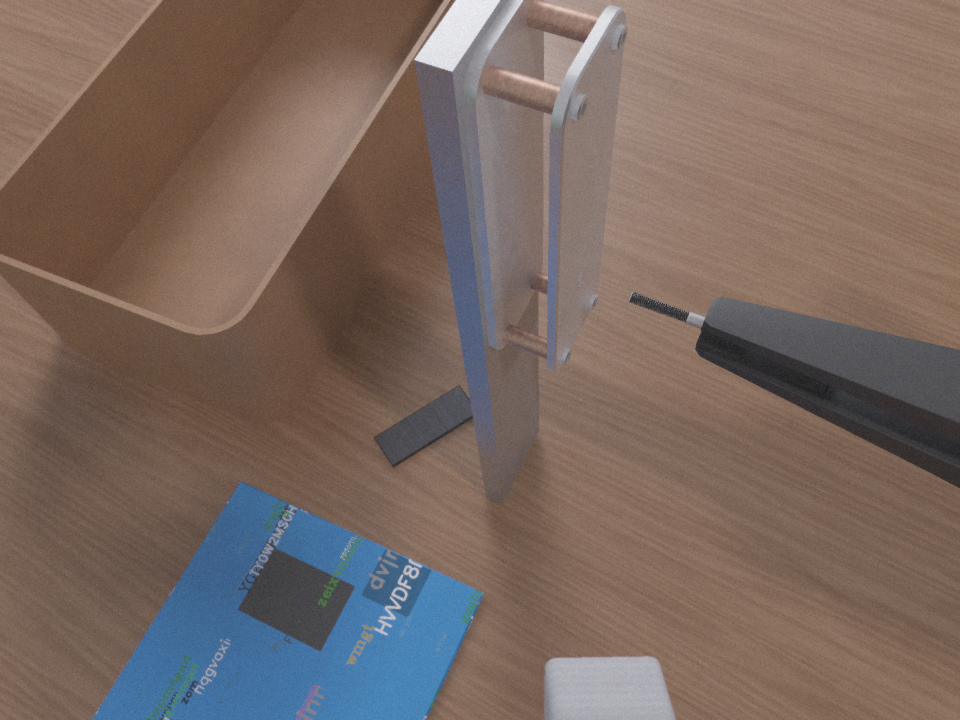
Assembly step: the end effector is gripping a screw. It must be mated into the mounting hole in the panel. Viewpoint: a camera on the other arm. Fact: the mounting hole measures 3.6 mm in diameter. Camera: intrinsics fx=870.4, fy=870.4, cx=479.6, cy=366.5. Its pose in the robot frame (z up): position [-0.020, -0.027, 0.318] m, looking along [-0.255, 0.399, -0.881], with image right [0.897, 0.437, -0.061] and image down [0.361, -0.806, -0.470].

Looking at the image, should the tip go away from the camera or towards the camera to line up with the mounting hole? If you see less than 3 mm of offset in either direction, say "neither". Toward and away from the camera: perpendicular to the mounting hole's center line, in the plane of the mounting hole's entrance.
neither

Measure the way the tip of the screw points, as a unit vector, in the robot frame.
[-1.00, 0.00, 0.00]

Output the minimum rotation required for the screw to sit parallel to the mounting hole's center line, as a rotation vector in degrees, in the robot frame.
[0, 0, 0]

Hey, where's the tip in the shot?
(630, 296)

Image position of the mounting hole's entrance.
(579, 278)

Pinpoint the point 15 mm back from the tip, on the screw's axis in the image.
(692, 319)

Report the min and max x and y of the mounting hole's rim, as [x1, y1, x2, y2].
[576, 270, 582, 285]

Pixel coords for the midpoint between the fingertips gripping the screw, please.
(703, 324)

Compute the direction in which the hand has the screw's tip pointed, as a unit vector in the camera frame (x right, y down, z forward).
[-0.90, -0.36, 0.25]

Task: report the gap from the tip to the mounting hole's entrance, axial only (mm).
12.9 mm

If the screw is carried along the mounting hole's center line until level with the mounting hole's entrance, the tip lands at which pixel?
(579, 278)

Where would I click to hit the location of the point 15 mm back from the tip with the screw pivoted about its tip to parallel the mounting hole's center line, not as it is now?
(692, 319)
